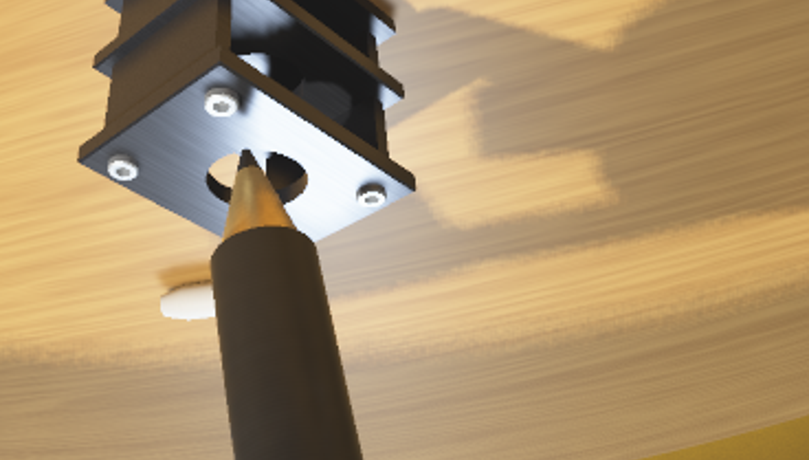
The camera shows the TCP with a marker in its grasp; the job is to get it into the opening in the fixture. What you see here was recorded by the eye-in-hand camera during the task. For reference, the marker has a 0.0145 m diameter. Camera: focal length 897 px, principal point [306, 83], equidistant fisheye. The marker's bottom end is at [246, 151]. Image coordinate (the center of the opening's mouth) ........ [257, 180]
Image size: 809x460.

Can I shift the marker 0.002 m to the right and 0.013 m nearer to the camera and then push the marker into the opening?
No. That move goes the wrong way. Tilt the marker's tail end 7 degrees to the left and 8 degrees further from the camera, pivoting on its leading end. Move the marker 0.002 m to the right and 0.013 m further from the camera. Then guide it straight in.

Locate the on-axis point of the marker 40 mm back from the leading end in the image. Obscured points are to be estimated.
[285, 385]

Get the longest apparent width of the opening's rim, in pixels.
102 px

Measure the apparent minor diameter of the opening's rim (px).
59 px

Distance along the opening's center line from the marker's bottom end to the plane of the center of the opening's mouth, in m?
0.004 m
